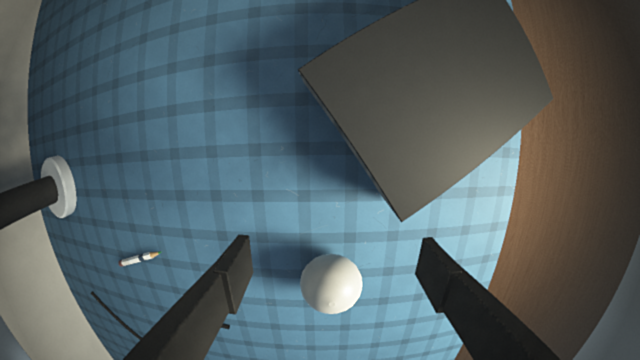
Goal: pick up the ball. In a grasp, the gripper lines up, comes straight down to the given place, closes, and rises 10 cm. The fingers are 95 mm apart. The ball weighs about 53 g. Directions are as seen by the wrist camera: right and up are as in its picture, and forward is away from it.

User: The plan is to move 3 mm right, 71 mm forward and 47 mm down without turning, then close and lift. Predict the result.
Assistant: It's held firmly, and lifts cleanly.

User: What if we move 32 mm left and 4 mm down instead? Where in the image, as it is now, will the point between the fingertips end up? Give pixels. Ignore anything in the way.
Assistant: (278, 264)

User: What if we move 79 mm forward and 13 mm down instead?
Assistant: (330, 244)
